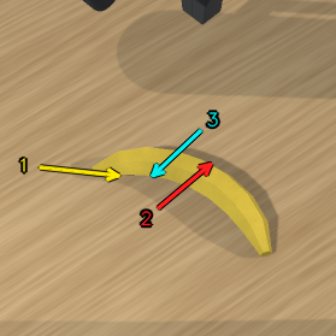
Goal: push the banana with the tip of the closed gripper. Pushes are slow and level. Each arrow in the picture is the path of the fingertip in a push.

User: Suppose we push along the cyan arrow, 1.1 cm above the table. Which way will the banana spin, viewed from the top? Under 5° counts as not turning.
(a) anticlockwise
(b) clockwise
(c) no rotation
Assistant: a
